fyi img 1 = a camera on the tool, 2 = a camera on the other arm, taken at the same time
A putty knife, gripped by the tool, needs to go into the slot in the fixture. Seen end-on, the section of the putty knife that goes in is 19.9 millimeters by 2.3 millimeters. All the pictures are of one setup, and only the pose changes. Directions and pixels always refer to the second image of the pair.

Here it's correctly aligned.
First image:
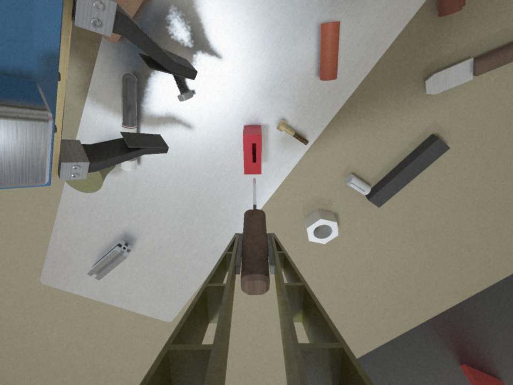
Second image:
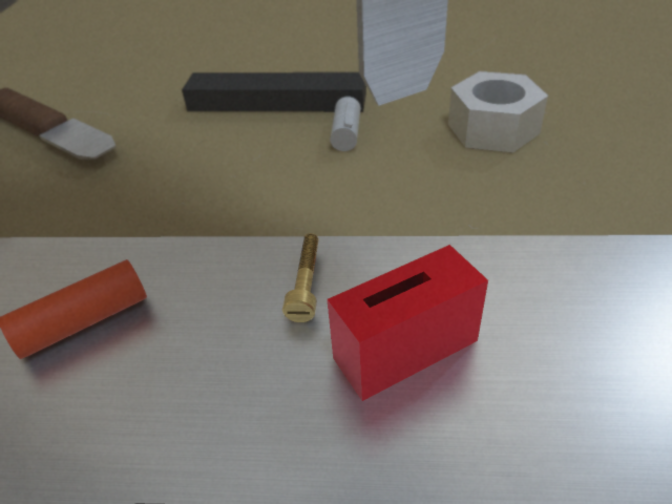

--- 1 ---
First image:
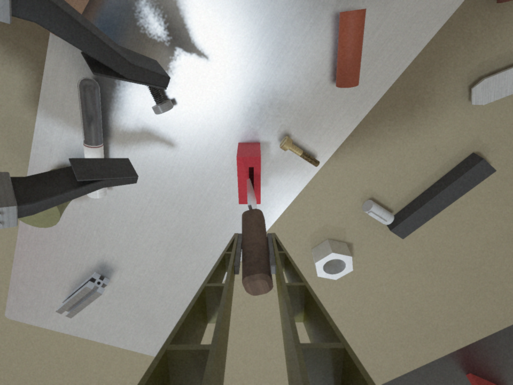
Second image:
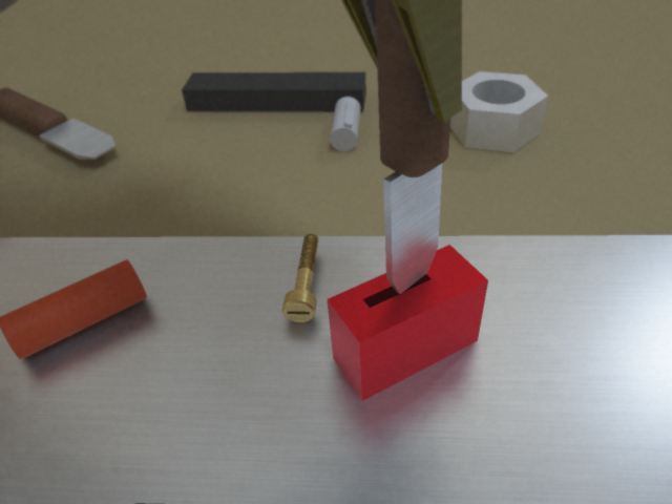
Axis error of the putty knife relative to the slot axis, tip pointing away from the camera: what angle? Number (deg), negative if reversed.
-2
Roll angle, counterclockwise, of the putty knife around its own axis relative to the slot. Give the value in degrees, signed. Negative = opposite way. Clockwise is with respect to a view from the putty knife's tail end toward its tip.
15
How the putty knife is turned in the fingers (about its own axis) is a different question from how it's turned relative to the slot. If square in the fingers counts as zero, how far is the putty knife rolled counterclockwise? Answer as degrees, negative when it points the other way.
15
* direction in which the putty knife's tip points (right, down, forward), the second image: [0.08, 0.75, 0.65]

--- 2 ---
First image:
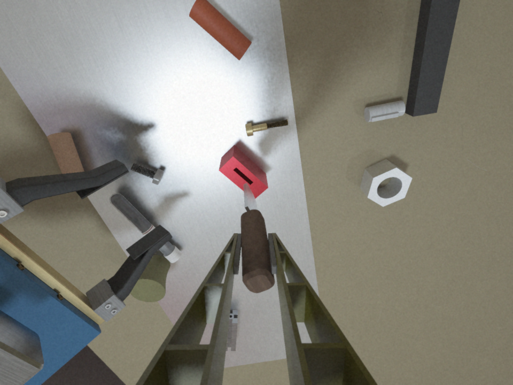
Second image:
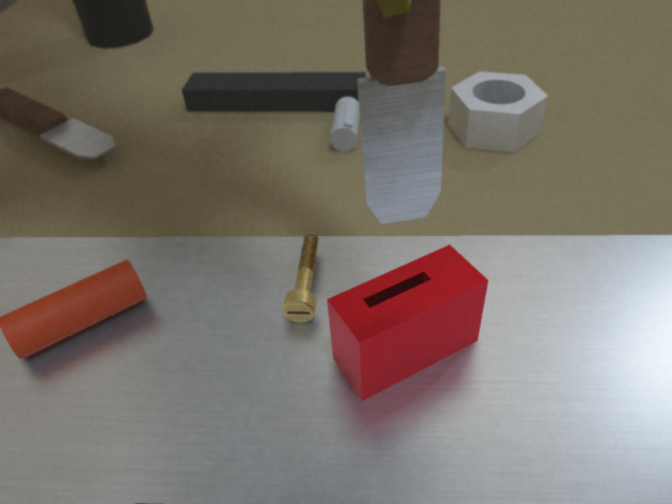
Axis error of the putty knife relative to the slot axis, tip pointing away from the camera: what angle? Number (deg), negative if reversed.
-2
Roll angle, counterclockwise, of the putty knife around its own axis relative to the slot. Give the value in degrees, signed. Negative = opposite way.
-20
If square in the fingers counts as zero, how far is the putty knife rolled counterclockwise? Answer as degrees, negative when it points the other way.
24
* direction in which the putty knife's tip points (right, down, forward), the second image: [0.08, 0.76, 0.65]

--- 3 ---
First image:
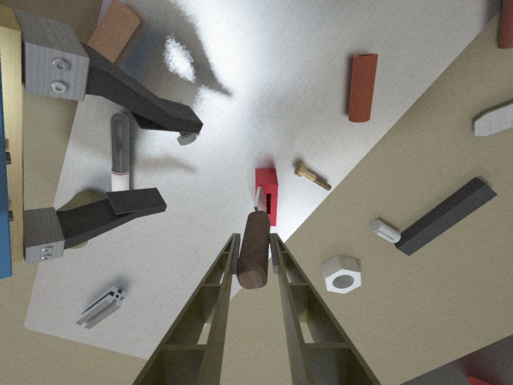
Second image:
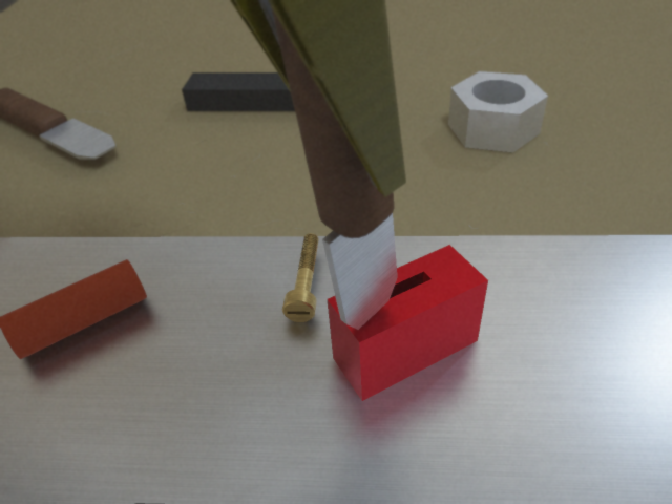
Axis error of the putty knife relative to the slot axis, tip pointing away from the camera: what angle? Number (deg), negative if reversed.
8
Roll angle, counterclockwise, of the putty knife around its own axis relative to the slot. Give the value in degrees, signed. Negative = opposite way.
15
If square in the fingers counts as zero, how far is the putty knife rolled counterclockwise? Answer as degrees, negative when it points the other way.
15
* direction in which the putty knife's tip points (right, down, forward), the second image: [0.13, 0.62, 0.77]

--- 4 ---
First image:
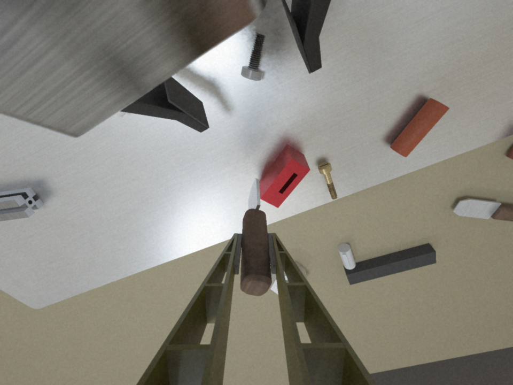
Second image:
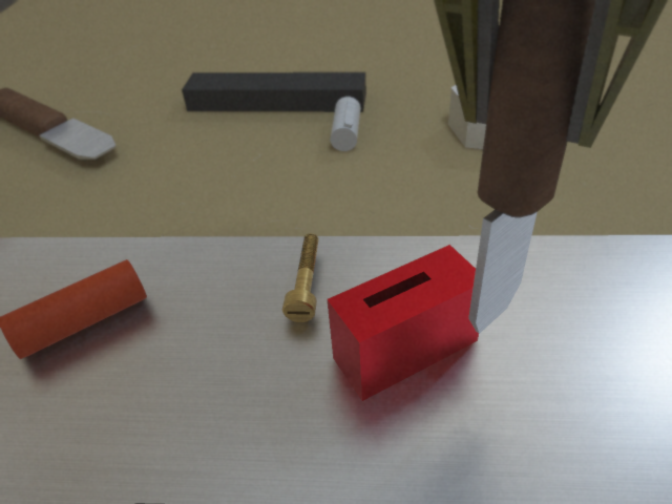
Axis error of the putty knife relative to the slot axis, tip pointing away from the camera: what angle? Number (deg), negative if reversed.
0
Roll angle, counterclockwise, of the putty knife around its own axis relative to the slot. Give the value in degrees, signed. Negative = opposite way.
14
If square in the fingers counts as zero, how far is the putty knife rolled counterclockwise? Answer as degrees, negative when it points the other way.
-19
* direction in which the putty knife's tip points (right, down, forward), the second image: [0.06, 0.73, 0.68]

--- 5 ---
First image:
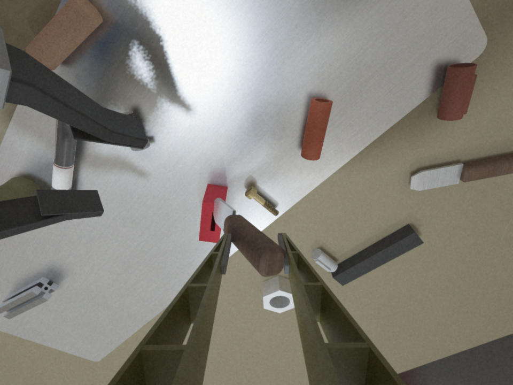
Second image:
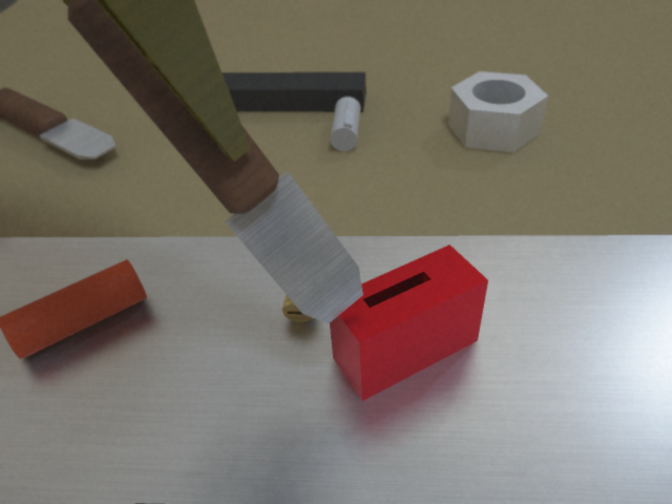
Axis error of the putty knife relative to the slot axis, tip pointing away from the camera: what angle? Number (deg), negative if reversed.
-10
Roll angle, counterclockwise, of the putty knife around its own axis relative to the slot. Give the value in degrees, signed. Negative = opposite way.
-1
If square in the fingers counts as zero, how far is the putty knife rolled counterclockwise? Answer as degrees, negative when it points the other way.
-8
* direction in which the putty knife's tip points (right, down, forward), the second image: [0.54, 0.71, 0.45]
